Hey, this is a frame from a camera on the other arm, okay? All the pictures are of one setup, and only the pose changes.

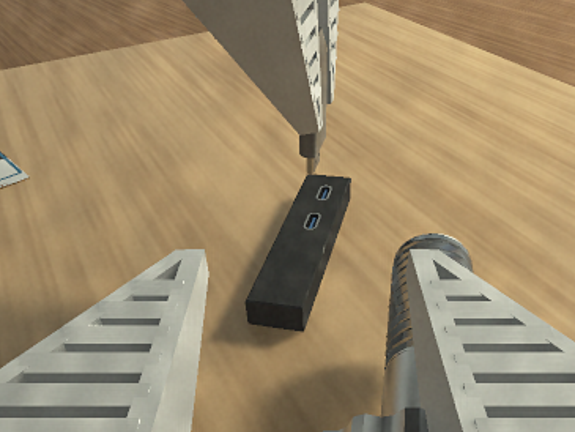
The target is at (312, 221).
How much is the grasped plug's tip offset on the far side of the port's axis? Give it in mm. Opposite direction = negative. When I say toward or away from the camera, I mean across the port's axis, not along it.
-1.6
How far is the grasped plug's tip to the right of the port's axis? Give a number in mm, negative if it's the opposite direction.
0.8
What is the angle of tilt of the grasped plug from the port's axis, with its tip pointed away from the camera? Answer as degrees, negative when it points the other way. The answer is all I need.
6
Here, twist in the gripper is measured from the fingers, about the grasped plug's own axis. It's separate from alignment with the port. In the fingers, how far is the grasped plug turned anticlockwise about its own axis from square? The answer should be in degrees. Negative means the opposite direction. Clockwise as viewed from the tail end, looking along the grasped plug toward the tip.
-5
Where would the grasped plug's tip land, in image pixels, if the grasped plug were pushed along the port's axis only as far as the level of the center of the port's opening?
(314, 223)

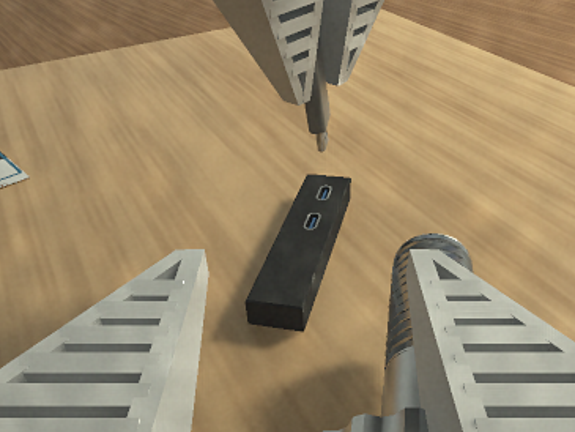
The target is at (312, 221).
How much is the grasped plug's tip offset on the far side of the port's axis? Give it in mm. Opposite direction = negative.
1.6
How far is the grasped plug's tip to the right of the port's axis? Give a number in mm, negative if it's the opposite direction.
4.1
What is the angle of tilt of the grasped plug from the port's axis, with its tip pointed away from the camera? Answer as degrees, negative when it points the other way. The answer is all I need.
1
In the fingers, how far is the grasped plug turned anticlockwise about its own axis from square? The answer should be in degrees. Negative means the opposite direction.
31
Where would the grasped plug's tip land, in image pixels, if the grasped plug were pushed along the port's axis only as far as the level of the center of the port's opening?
(324, 217)

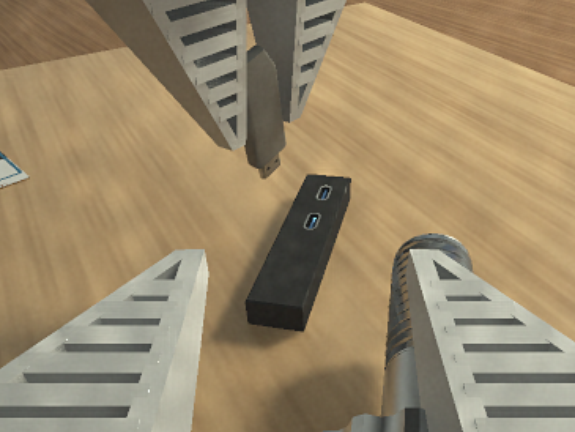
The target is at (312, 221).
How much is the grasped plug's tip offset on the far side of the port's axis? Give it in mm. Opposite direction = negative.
-3.4
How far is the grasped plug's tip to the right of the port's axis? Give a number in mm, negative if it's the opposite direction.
-12.2
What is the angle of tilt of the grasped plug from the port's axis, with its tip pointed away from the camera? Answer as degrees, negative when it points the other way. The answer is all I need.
19
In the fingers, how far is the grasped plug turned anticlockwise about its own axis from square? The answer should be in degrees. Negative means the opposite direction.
2
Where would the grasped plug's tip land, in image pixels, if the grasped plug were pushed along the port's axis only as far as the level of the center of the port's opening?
(275, 228)

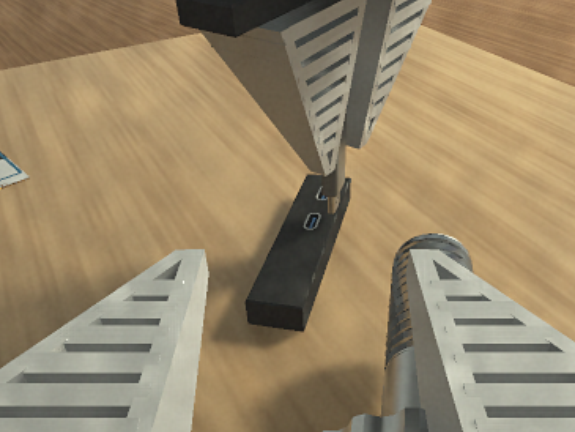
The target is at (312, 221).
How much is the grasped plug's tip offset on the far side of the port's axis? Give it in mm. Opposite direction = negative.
1.0
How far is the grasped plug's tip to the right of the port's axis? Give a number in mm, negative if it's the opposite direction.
6.9
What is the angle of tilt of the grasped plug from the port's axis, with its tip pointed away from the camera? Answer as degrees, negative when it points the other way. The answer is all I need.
-5
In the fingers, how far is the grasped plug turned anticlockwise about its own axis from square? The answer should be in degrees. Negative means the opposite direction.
21
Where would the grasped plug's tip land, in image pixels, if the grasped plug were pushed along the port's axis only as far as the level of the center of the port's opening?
(333, 218)

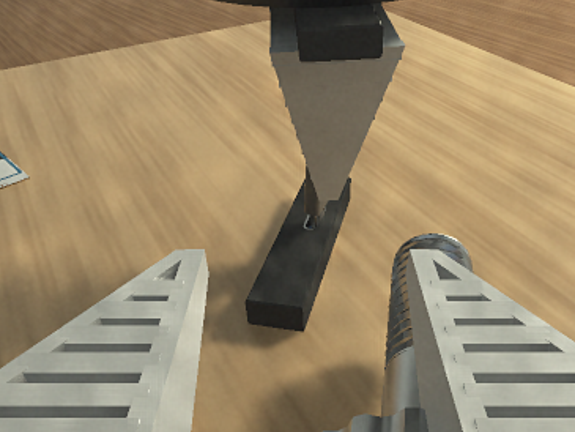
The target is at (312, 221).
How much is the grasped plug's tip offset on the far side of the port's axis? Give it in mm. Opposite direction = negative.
-0.3
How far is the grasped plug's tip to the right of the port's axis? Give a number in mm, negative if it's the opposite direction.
1.7
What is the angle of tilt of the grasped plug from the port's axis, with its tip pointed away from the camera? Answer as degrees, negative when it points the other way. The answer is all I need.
11
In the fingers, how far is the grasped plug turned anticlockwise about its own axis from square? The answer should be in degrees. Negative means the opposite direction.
-27
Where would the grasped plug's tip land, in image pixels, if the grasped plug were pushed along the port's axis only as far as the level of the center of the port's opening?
(317, 221)

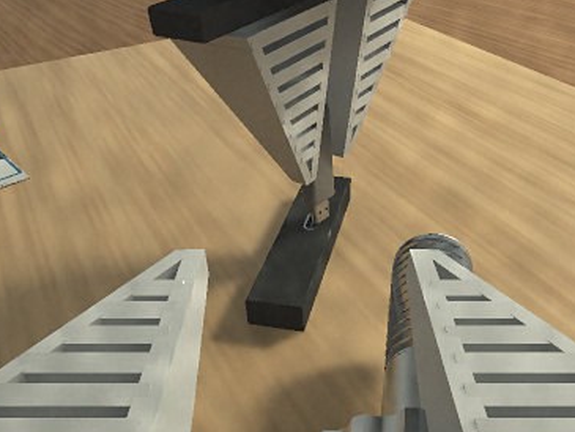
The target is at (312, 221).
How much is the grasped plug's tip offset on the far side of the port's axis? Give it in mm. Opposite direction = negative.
-0.5
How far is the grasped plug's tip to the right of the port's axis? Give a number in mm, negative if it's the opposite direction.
2.8
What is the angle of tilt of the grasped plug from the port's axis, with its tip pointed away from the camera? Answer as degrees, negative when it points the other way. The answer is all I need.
-12
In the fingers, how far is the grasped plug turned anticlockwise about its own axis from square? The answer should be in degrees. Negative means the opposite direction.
4
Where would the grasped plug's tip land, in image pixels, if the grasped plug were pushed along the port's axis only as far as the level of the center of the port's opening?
(320, 221)

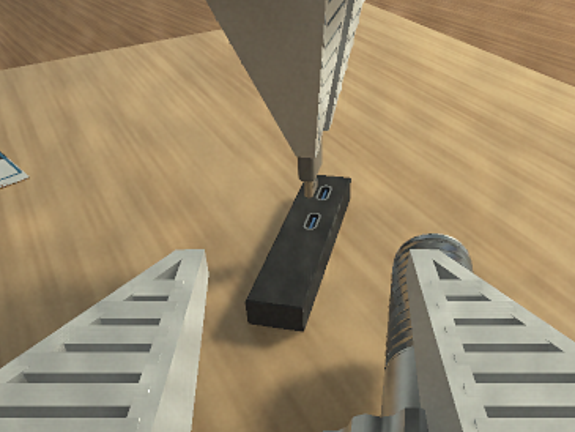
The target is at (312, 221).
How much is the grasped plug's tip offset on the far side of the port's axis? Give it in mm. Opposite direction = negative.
0.0
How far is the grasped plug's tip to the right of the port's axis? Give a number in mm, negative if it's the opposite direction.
0.0
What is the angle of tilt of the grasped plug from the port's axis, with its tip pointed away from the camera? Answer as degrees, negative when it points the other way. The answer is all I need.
0
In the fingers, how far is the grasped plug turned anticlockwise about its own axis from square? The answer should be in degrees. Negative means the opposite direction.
0
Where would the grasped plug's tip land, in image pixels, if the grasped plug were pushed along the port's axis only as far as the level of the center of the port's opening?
(312, 221)

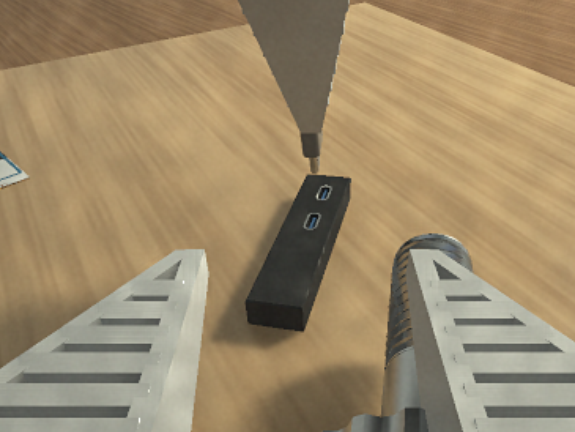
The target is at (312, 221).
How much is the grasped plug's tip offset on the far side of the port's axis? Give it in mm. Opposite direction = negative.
-0.6
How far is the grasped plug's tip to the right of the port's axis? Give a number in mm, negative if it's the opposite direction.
1.6
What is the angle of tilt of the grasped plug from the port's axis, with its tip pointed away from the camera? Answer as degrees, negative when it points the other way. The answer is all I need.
5
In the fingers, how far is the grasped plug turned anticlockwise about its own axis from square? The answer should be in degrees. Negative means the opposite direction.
0
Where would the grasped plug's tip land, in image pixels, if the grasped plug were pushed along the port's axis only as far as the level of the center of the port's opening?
(317, 221)
